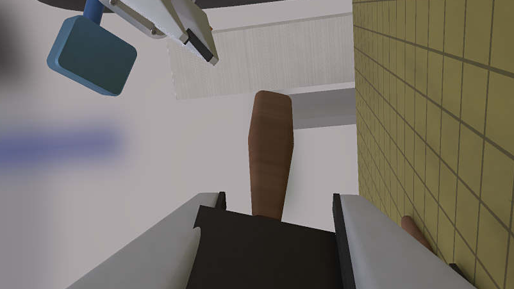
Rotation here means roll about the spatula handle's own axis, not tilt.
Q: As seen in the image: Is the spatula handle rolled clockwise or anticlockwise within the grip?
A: clockwise
